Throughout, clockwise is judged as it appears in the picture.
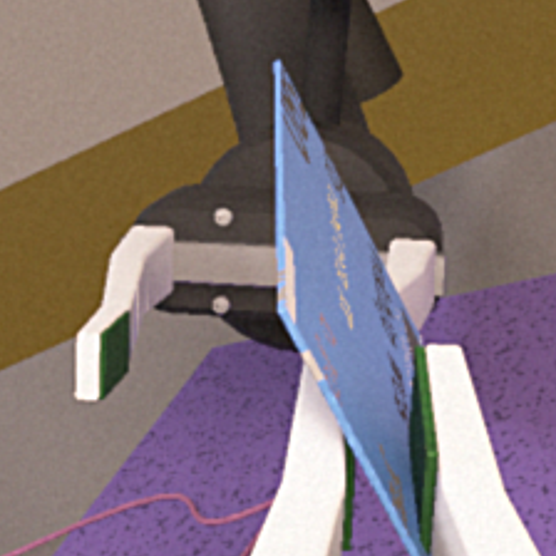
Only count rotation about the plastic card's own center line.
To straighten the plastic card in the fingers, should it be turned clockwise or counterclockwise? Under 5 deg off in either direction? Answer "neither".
clockwise
